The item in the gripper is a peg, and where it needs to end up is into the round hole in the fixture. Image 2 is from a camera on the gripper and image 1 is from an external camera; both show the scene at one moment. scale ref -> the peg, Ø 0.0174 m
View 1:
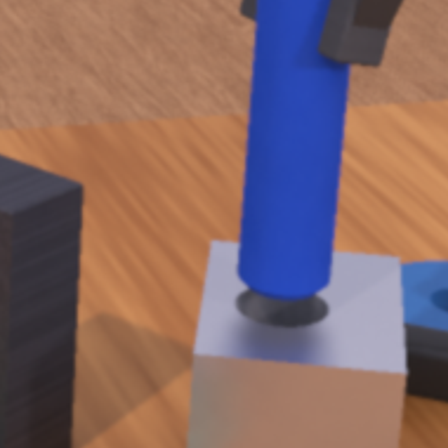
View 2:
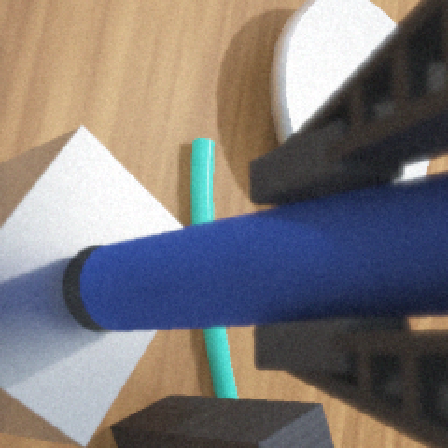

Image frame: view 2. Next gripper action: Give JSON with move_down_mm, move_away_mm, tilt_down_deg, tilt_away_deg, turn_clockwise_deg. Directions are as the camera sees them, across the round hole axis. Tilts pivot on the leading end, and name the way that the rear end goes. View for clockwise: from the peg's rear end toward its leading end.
{"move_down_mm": -0.1, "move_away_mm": -0.1, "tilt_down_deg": 0, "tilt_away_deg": 0, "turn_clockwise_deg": 0}
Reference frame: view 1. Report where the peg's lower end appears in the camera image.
(282, 284)
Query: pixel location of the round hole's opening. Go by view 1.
(281, 305)
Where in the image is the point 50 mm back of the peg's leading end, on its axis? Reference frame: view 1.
(304, 28)
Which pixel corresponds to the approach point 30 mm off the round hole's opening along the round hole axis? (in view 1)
(294, 156)
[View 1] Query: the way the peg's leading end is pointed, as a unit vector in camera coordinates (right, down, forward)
[-0.05, 0.94, 0.35]
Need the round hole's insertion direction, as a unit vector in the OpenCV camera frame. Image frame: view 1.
[-0.06, 0.94, 0.35]
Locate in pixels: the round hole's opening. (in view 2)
(103, 288)
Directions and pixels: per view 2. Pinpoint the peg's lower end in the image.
(116, 287)
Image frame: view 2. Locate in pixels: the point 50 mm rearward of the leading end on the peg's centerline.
(295, 264)
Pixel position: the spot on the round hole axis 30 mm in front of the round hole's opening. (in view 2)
(194, 276)
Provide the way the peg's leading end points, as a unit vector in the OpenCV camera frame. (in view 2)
[-0.68, 0.04, 0.73]
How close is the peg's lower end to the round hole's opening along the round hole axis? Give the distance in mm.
4.4 mm
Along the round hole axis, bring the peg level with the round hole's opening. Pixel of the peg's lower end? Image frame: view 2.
(104, 289)
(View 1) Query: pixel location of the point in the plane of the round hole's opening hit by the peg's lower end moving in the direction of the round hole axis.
(281, 305)
